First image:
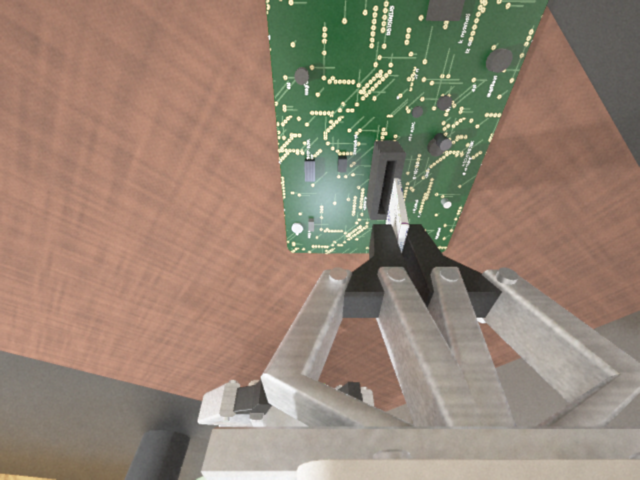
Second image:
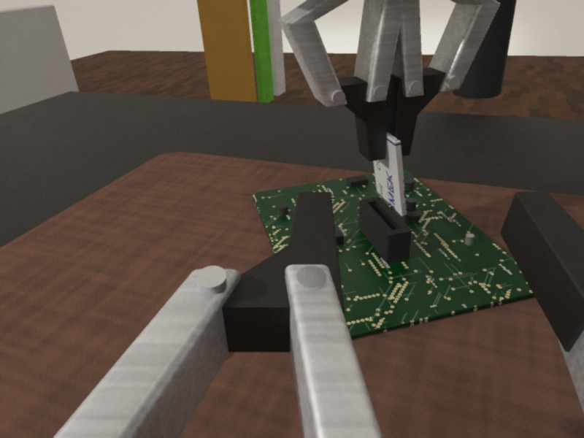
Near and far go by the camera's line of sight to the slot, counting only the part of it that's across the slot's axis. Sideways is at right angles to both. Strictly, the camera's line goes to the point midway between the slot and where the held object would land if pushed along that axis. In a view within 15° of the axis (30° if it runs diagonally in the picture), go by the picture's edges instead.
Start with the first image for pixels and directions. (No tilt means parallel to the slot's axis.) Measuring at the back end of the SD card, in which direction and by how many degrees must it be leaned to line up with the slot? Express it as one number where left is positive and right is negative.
-7.6°
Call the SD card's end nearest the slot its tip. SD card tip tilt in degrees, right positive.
7.6
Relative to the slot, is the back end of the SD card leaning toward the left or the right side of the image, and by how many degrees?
Toward the left side, 7.6 degrees
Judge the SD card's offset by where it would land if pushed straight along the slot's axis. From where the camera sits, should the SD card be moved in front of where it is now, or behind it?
in front
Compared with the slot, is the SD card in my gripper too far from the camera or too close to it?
It's too far from the camera.
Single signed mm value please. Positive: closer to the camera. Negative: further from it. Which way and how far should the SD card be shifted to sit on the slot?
3.7
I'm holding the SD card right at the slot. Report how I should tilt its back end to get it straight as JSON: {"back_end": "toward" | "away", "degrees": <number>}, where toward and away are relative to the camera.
{"back_end": "away", "degrees": 4.1}
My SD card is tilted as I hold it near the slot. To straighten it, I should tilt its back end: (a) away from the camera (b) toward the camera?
a
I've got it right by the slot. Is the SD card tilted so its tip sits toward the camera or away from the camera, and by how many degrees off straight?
Tip away from the camera, 4.1°
